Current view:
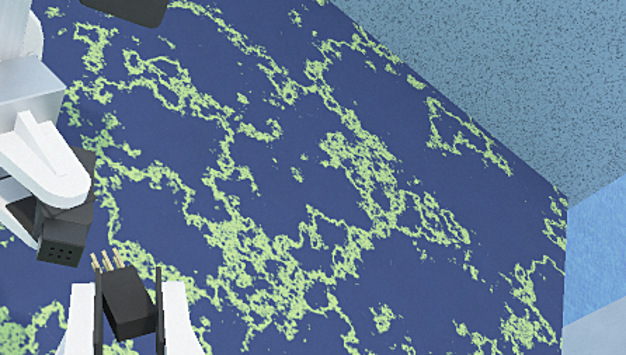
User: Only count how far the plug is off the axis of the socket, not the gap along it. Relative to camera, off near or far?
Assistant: Near
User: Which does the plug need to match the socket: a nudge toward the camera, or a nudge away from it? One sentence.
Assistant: It needs a nudge away from the camera.
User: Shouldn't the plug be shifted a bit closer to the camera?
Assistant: No
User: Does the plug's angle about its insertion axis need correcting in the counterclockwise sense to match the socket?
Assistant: No.
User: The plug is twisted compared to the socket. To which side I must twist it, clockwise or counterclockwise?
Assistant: Clockwise
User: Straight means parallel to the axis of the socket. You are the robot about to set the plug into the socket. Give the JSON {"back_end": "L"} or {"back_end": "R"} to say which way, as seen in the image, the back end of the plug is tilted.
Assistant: {"back_end": "R"}
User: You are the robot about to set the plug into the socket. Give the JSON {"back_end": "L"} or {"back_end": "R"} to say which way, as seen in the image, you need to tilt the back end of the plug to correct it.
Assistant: {"back_end": "L"}
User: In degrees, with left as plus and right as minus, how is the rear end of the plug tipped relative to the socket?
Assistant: -19°
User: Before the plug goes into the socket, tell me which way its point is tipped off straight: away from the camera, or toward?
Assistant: Away
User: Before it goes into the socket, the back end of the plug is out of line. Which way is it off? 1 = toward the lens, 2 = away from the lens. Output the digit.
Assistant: 1
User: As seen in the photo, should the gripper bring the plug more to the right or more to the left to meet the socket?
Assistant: It should bring it more to the left.
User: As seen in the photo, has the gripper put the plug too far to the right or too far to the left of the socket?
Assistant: It has put it too far to the right.
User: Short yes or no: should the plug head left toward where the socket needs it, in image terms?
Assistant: Yes
